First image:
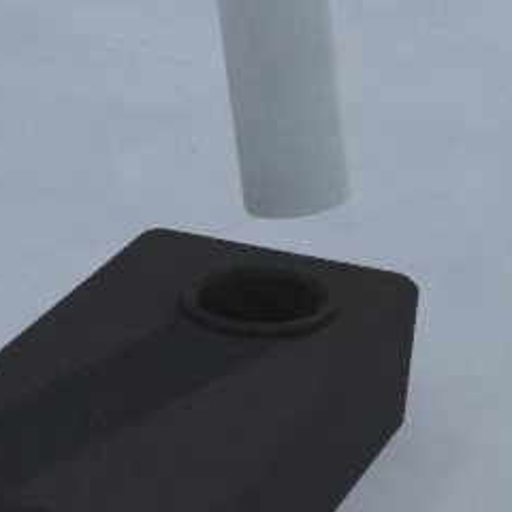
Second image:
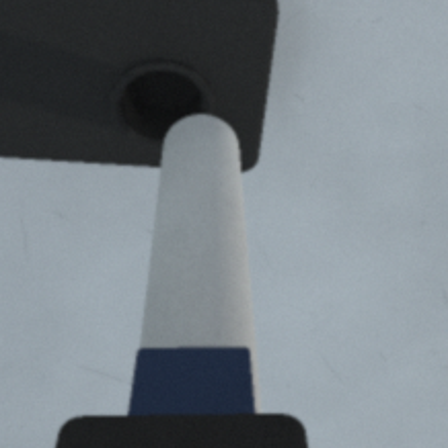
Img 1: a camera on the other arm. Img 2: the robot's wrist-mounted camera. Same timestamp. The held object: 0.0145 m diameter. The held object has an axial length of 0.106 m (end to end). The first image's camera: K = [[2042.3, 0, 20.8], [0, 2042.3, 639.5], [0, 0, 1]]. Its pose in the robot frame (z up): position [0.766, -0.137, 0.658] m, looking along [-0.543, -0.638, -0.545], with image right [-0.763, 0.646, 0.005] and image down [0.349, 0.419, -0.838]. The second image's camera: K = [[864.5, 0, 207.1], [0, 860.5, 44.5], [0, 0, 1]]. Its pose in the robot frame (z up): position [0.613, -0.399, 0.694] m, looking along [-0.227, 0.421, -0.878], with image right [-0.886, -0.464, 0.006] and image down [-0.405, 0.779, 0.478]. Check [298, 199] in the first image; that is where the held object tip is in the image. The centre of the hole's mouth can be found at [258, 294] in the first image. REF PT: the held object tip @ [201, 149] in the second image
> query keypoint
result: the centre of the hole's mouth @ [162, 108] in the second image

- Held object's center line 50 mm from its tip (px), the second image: [198, 299]
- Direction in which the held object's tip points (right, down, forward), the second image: [0.00, -0.30, 0.96]
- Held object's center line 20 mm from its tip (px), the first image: [280, 51]
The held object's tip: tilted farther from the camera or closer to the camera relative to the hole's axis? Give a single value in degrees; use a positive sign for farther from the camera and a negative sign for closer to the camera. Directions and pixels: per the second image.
11.4
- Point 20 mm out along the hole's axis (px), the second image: [157, 168]
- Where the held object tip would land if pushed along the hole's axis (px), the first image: [291, 276]
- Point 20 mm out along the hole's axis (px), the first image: [269, 150]
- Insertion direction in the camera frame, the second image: [-0.01, -0.48, 0.88]
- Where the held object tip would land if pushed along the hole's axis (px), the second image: [201, 118]
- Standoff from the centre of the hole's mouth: 10.9 mm
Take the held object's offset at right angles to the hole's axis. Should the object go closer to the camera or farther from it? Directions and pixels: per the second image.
Closer
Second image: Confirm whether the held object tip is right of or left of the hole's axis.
Right
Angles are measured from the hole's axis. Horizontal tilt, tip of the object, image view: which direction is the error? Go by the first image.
Right
